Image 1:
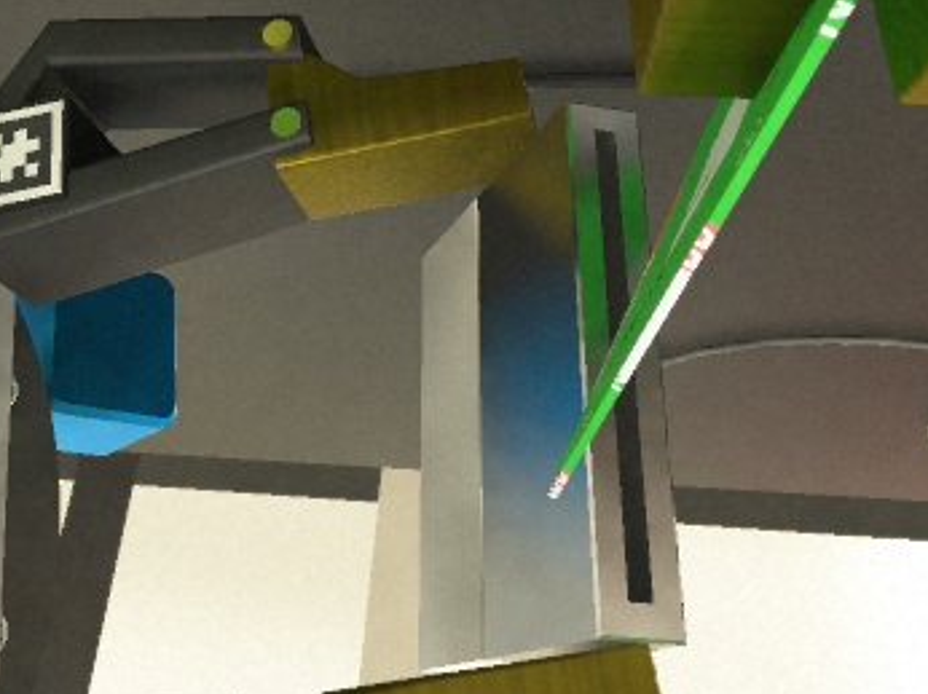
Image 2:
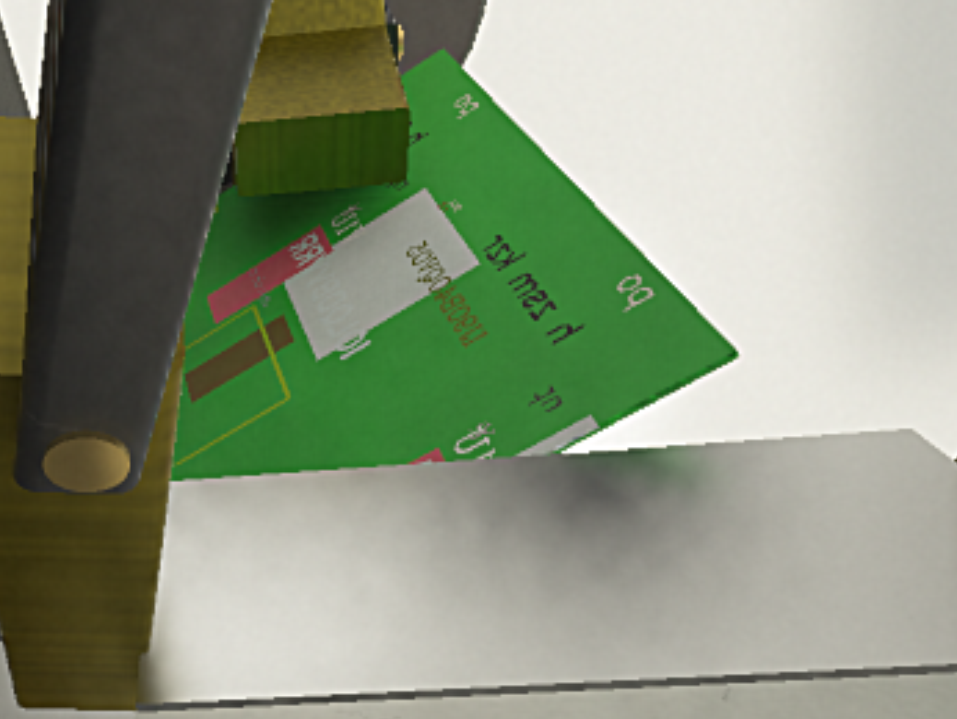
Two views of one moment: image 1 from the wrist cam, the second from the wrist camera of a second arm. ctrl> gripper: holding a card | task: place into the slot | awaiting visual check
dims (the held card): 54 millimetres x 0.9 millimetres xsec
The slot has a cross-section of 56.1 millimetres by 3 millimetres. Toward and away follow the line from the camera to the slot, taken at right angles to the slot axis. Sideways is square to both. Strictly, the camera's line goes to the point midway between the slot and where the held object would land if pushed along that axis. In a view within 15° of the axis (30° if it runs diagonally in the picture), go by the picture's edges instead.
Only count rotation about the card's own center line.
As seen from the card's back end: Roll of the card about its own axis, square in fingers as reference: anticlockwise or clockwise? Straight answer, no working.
clockwise

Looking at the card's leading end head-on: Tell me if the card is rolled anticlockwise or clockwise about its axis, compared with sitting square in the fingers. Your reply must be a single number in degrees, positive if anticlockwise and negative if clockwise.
27.5

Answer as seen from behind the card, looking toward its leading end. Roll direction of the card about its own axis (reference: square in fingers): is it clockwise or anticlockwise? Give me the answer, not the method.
clockwise
